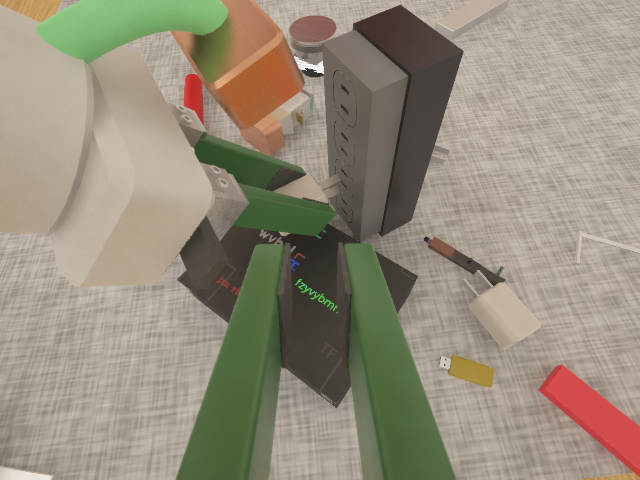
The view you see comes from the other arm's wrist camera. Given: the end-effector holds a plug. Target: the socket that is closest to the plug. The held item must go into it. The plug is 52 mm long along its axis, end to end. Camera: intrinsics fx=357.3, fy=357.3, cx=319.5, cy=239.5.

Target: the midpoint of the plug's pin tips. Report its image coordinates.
[339, 183]

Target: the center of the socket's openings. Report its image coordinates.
[344, 179]

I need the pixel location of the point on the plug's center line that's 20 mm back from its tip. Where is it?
[314, 196]

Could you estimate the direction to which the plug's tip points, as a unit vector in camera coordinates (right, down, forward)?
[0.86, -0.46, 0.21]

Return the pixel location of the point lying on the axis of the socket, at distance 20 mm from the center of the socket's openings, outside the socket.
[319, 191]

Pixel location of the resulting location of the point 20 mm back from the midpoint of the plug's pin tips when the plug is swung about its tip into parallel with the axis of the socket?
[314, 196]

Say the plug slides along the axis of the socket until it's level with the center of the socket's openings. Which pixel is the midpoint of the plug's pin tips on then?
[345, 180]

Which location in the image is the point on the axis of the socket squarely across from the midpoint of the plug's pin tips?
[338, 181]

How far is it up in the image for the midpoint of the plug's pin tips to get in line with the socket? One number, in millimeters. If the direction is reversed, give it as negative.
1.3

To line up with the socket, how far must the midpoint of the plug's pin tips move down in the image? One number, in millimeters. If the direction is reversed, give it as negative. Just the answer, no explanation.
-1.3

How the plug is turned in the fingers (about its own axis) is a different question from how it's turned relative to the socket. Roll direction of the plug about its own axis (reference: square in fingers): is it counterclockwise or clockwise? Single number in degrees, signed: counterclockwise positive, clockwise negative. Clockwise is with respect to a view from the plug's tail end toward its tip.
1

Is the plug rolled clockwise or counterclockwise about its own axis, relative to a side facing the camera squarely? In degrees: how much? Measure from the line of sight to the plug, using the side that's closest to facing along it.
Counterclockwise, 34°

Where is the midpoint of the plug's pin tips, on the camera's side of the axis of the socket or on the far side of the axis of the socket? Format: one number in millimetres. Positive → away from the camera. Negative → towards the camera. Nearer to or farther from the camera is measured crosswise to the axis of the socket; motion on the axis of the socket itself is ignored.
-0.6

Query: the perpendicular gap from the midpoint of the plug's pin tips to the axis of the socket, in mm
1.4 mm
